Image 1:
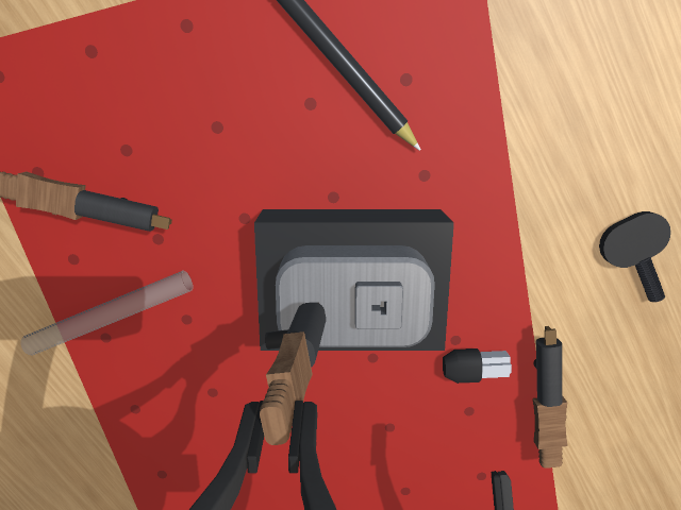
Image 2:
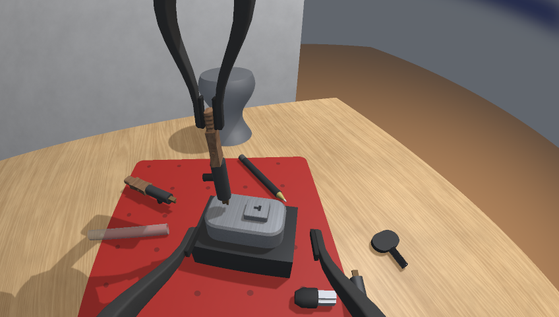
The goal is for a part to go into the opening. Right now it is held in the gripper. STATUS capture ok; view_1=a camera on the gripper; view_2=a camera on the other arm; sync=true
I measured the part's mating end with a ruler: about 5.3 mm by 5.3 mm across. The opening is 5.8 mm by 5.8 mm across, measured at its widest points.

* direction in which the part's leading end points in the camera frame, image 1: [0.09, -0.25, 0.96]
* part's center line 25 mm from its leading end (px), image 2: (220,178)
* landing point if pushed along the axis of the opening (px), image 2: (225,203)
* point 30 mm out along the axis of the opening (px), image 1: (386,342)
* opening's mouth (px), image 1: (379,308)
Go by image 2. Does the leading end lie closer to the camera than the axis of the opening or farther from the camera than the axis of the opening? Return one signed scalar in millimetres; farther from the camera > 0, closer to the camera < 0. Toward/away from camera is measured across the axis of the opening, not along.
7.0
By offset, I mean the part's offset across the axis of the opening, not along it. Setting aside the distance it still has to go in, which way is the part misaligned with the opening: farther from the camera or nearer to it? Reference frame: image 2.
Farther
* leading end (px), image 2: (225,203)
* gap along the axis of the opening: 0.4 mm
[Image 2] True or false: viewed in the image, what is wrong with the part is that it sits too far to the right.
False
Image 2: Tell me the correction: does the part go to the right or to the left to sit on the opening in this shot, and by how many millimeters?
To the right, 25.5 millimeters
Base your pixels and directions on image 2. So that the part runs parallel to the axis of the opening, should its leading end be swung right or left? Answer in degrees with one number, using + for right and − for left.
-4
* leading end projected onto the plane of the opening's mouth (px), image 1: (313,308)
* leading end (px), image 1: (313,308)
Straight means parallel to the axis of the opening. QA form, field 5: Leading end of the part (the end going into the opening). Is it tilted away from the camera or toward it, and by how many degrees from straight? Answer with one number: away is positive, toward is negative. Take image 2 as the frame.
-3°
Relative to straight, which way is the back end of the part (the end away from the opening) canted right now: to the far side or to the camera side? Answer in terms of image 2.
Far side
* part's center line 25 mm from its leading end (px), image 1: (305,334)
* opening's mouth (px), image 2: (257,207)
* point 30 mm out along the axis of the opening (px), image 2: (257,179)
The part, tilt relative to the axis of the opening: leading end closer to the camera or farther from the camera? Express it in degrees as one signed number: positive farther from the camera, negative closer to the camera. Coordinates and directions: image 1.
2
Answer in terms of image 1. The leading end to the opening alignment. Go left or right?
right
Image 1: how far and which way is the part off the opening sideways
26.4 mm left
